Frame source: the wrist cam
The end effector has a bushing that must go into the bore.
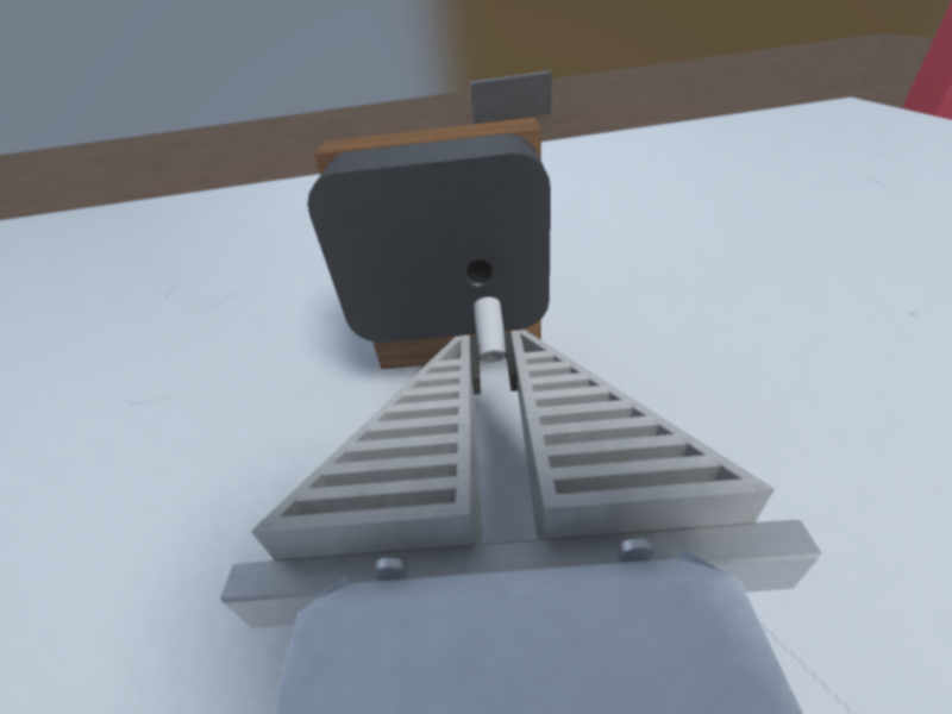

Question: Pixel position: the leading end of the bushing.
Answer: (486, 305)
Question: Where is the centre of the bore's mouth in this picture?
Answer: (479, 273)
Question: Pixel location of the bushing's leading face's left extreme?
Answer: (473, 306)
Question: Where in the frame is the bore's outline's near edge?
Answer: (478, 261)
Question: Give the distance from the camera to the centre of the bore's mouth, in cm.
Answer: 12.6 cm
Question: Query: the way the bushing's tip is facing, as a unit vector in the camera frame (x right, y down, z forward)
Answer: [-0.08, -0.89, 0.46]
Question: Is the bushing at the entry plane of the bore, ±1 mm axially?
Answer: No
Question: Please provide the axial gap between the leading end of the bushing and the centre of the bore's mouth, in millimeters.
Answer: 10.8 mm
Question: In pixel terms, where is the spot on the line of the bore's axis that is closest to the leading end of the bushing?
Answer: (481, 293)
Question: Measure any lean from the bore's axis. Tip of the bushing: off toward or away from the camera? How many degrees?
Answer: Toward, 23°
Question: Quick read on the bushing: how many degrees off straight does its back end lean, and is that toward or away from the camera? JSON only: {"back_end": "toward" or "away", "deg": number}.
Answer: {"back_end": "away", "deg": 23}
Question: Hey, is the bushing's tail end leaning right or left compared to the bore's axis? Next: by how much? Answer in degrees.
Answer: Right, 1°
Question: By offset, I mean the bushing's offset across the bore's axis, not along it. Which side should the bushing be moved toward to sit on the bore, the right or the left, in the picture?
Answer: left
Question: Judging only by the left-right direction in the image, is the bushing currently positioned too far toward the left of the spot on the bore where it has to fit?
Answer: No
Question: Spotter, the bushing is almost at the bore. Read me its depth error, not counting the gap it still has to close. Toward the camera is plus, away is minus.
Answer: -3.7 mm
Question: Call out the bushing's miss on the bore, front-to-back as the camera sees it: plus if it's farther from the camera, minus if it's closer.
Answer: +3.7 mm
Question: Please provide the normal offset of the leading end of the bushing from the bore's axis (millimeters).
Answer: 3.9 mm
